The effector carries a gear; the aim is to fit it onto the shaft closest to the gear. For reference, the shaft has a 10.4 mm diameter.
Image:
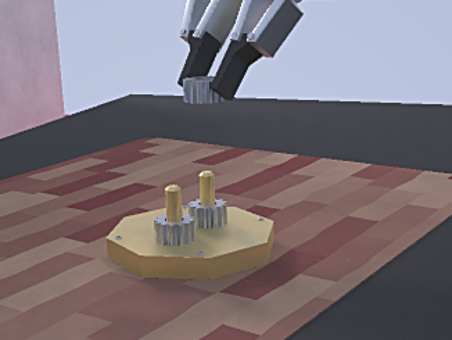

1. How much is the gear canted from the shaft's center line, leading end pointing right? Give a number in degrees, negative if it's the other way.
0
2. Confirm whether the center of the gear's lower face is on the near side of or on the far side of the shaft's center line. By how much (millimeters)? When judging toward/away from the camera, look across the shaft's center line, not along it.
Can't tell exactly from this view: somewhere between 2 mm to the near side and 14 mm to the far side. I'd look again from closer, or from another side.
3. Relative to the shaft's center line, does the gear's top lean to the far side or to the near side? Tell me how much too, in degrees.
0°
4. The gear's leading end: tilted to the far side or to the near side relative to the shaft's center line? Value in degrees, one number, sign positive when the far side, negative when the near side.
0
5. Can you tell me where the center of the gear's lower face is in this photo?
(204, 100)
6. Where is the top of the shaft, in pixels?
(206, 171)
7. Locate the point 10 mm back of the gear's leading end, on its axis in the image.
(203, 85)
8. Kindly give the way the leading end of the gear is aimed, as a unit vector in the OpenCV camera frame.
[0.04, 0.93, 0.36]
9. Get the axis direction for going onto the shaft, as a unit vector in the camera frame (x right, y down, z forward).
[0.03, 0.93, 0.36]
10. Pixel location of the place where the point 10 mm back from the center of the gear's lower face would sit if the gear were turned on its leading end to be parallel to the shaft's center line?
(203, 85)
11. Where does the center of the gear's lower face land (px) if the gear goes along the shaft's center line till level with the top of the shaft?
(206, 172)
